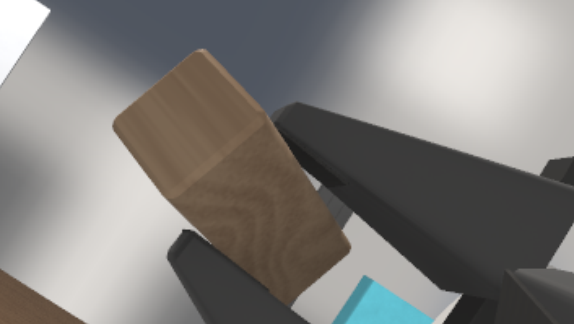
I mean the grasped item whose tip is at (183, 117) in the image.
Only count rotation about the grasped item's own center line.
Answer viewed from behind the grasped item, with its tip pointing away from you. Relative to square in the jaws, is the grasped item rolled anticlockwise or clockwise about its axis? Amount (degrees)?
Anticlockwise, 15°
